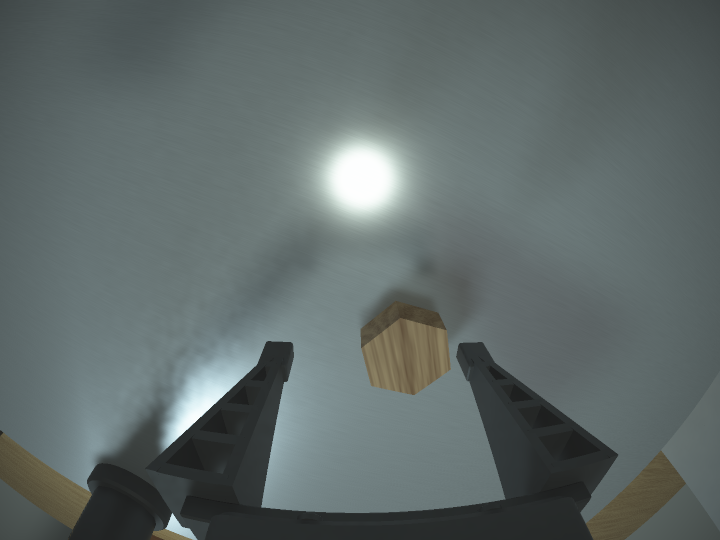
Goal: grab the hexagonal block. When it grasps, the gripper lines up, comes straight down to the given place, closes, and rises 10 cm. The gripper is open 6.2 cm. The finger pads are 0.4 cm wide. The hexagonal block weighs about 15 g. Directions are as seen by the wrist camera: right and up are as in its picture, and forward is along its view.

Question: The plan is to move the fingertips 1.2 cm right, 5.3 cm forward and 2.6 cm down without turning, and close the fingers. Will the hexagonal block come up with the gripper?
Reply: No.

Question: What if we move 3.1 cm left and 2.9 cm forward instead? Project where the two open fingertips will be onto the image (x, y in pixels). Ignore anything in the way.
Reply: (240, 333) and (372, 337)

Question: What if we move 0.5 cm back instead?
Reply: (291, 352) and (460, 353)

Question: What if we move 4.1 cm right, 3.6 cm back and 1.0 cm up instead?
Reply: (421, 345) and (602, 335)
